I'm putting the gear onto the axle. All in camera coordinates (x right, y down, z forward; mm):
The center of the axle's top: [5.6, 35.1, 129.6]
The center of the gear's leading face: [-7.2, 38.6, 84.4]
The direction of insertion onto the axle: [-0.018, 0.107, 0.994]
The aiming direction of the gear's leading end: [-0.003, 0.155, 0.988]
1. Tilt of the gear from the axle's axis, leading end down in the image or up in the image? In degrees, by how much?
Down, 3 degrees
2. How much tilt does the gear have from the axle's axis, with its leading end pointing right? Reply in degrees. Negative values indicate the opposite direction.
1
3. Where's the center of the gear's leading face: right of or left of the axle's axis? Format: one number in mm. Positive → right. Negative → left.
-13.7
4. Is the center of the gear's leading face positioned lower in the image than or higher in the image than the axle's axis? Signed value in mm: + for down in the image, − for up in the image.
8.3
